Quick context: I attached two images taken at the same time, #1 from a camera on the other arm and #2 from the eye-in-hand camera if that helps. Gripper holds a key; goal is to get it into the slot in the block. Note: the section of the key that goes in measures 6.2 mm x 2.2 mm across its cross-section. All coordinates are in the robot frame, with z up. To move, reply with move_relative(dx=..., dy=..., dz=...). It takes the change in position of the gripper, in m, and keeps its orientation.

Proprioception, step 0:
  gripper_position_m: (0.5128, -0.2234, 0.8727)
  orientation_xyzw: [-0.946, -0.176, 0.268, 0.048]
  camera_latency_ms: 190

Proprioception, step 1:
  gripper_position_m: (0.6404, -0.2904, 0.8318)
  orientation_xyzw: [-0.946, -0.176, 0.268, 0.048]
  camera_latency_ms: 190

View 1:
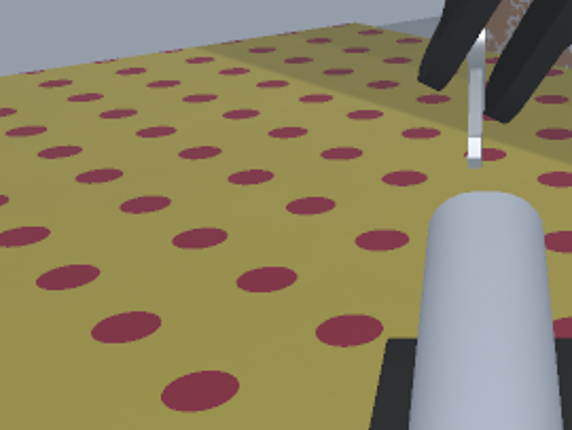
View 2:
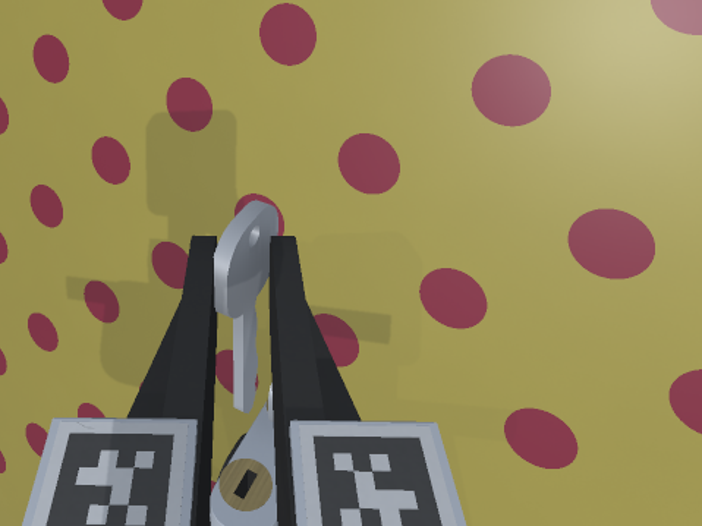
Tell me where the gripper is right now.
(0.6404, -0.2904, 0.8318)
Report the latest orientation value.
[-0.946, -0.176, 0.268, 0.048]
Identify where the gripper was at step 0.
(0.5128, -0.2234, 0.8727)
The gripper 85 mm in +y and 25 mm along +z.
move_relative(dx=0.0000, dy=0.0850, dz=0.0250)
